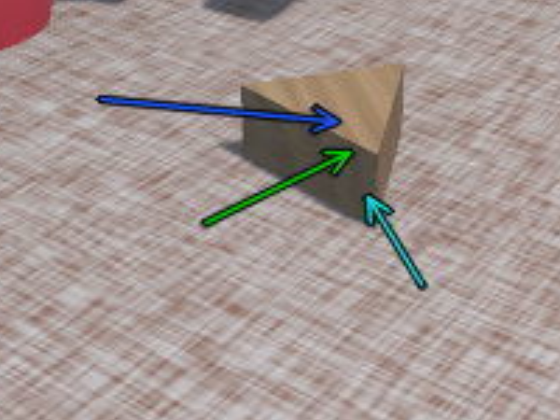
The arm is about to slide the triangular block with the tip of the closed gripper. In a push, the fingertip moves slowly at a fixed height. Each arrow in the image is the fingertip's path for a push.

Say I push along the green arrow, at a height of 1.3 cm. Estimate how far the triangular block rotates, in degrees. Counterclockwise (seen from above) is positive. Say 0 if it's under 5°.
18
